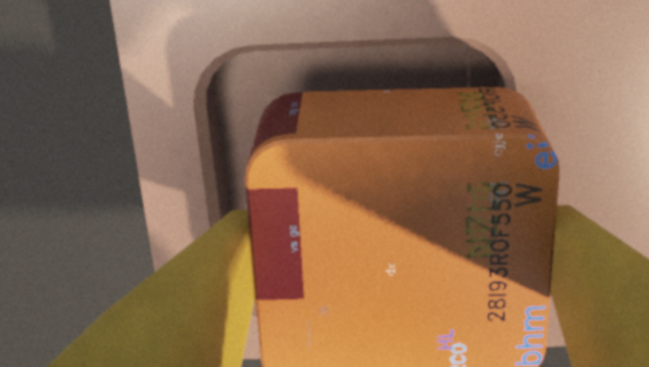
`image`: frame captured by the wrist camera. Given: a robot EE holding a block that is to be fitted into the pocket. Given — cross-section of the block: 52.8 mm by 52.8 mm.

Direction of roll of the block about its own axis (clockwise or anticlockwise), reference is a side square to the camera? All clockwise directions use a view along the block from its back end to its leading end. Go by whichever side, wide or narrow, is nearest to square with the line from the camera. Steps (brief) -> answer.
Across its leading end, its midline runs from (268, 213) to (526, 205)
Square to the camera, that would run from (269, 220) to (526, 197)
So it's rolled about 4° clockwise
=> clockwise

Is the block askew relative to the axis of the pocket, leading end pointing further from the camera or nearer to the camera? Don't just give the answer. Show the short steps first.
Leading end at (398, 209)
20 mm back along its center line: (403, 272)
If it were straight, that would be at (401, 269)
The difference has a component of 3.0 px further from the camera
At about 4.85 px/mm, that's 3.0 / 4.85 = 0.6 mm
Its back end leans asin(0.6 / 20) = 2° that way, so its leading end points nearer to the camera
=> nearer

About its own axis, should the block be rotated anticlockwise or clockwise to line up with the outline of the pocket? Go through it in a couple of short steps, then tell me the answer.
Across its leading end, its midline runs from (268, 213) to (526, 205)
Matched to the pocket, that would run from (269, 216) to (526, 202)
So it's rolled about 2° clockwise
=> anticlockwise

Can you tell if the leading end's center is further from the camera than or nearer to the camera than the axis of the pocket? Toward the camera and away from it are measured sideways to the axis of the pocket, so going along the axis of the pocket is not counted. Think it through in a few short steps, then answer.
Leading end at (398, 209), pocket at (360, 188)
Gap along the axis ≈ 4.7 mm
Pushed straight in, it lands at (397, 197)
Its miss has a component of 9.5 px further from the camera
Scale that way ≈ 4.31 px/mm
Offset = 9.5 / 4.31 = 2.2 mm
=> further

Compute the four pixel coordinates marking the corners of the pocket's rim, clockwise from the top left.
(197, 57), (507, 44), (504, 303), (230, 315)

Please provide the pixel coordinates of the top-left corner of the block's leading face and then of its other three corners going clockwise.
(259, 94), (534, 88), (519, 310), (276, 318)

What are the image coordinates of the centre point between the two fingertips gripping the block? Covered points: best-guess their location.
(401, 236)
